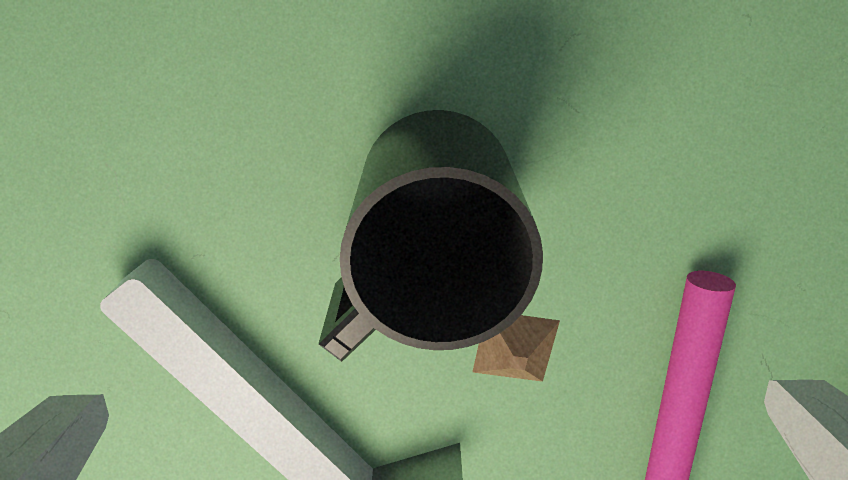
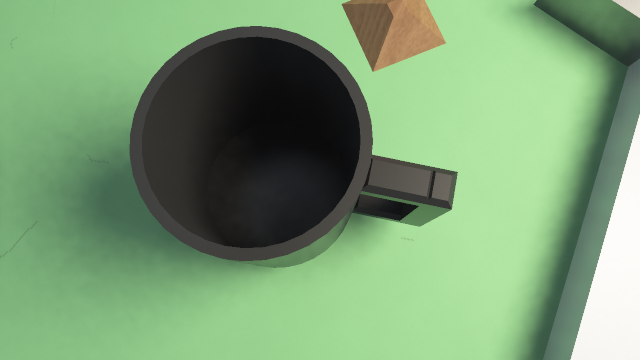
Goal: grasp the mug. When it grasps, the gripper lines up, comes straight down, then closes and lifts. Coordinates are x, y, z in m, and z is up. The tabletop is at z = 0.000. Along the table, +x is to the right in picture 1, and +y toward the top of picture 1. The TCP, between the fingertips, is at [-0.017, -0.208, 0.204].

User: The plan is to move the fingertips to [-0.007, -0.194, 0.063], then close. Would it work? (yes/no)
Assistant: no
